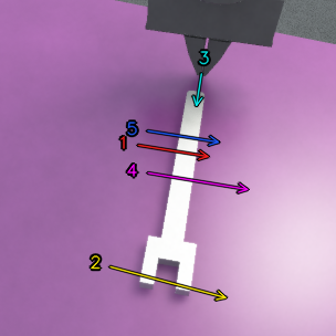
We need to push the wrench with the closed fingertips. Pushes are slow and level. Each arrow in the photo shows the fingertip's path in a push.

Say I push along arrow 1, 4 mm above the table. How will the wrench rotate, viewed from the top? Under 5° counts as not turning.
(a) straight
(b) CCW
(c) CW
c
